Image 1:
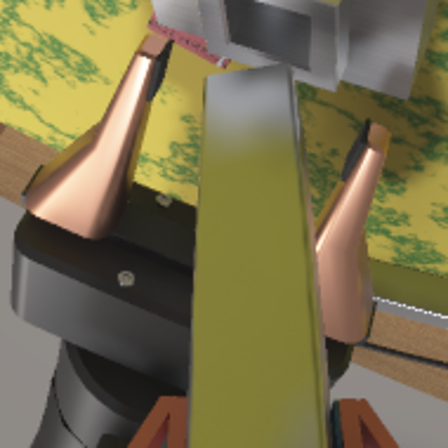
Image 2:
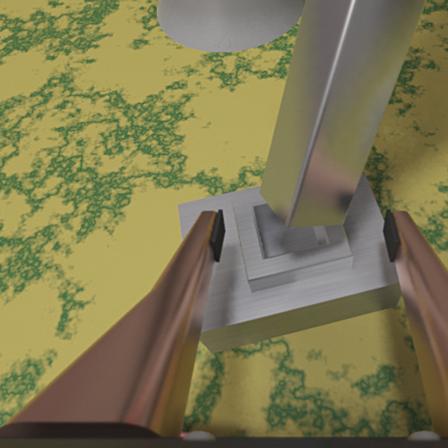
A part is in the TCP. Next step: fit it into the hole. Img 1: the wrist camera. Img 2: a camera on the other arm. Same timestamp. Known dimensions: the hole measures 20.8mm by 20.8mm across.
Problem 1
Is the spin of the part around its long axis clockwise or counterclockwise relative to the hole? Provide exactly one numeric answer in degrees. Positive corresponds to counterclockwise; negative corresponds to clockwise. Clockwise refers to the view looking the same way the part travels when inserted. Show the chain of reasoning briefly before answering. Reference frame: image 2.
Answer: Across its tip, its midline runs from (271, 208) to (328, 206)
Matched to the hole, that would run from (269, 204) to (330, 209)
So it's rolled about 11° counterclockwise
=> 11
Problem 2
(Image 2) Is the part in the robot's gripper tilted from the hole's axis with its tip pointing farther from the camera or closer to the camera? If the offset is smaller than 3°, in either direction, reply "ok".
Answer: closer
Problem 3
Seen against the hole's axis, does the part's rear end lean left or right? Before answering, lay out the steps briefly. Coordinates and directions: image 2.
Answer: Tip at (300, 207)
50 mm back along its center line: (355, 28)
If it were straight, that would be at (291, 69)
The difference has a component of 76.0 px right
At about 4.61 px/mm, that's 76.0 / 4.61 = 16.5 mm
Its rear end leans asin(16.5 / 50) = 19° that way, so its tip points left
=> right
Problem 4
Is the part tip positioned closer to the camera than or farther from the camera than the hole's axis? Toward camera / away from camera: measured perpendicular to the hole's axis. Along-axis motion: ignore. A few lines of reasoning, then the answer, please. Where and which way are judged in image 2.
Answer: Image 2: tip at (300, 207), hole at (288, 223)
Image 1: tip at (254, 104), hole at (265, 32)
Let g be the gap along the axis, d the offset away from image 2's camera, and s the offset to the right in image 2
s ≈ 4.3 mm
In image 2 it looks 4.2 mm out along the axis: 0.51 g + 0.86 d - 0.03 s = 4.2
In image 1 it looks 15.9 mm out along the axis: 0.85 g - 0.52 d - 0.08 s = 15.9
Solving: g = 16.3 mm, d = -4.6 mm
=> closer
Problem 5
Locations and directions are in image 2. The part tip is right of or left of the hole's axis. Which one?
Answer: right
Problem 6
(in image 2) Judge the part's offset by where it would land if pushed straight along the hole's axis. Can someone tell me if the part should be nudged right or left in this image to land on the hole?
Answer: It should be nudged left.
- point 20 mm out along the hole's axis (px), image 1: (232, 101)
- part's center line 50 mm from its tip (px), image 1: (260, 272)
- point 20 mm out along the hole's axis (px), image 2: (284, 188)
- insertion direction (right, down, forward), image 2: [0.04, 0.49, 0.87]
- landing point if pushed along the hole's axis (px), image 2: (302, 233)
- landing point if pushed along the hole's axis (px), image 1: (280, 49)
